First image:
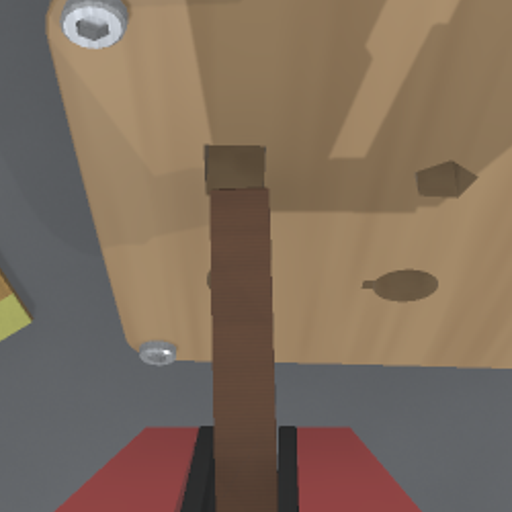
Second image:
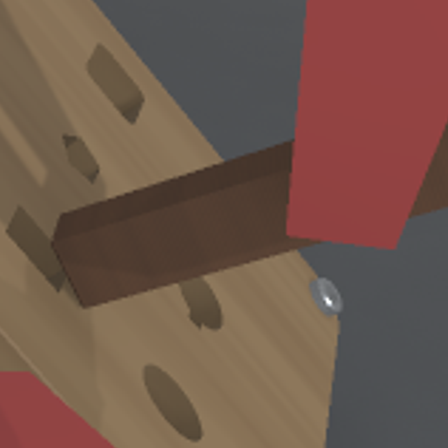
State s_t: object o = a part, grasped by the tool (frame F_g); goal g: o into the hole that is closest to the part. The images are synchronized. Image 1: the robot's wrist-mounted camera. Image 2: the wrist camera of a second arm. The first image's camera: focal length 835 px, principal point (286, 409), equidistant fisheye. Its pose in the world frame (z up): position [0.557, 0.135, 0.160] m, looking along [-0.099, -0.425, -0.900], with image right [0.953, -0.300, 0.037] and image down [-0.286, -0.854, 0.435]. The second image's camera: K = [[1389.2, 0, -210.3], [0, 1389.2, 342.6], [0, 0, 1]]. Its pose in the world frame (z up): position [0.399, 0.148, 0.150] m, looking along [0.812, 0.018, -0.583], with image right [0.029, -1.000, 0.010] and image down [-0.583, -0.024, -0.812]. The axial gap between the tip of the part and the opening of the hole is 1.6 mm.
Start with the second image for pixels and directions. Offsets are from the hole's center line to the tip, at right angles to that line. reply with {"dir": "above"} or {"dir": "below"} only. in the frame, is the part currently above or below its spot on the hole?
{"dir": "below"}
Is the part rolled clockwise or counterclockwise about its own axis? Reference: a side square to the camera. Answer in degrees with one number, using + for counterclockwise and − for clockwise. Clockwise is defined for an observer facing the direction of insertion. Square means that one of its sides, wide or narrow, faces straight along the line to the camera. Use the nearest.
27
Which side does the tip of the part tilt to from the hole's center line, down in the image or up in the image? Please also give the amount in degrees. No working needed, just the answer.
up, 14°
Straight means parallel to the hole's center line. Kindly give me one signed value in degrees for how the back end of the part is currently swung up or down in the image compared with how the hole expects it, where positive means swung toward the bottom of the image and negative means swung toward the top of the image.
+14°
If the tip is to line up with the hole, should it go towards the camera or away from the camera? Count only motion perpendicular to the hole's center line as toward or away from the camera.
towards
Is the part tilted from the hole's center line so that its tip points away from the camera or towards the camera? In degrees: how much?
towards, 7°
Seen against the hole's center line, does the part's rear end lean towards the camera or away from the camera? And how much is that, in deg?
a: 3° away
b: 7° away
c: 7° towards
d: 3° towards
b
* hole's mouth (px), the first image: (234, 171)
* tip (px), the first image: (241, 201)
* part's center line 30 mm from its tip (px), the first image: (246, 440)
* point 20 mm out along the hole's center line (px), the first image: (229, 316)
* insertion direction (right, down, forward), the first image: [0.00, -0.94, 0.35]
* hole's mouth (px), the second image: (38, 248)
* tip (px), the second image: (70, 262)
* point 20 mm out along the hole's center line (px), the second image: (168, 166)
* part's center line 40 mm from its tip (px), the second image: (400, 162)
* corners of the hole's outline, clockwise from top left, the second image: (19, 203), (71, 264), (58, 293), (5, 231)
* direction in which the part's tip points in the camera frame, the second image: [-0.82, 0.25, 0.51]
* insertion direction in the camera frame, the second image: [-0.65, 0.44, 0.62]
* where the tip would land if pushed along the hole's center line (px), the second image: (60, 267)
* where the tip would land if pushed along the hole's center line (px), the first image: (241, 191)
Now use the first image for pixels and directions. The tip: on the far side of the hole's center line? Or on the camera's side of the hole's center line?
far side
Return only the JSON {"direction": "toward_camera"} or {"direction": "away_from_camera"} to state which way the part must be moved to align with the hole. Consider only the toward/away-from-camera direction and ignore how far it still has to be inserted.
{"direction": "toward_camera"}
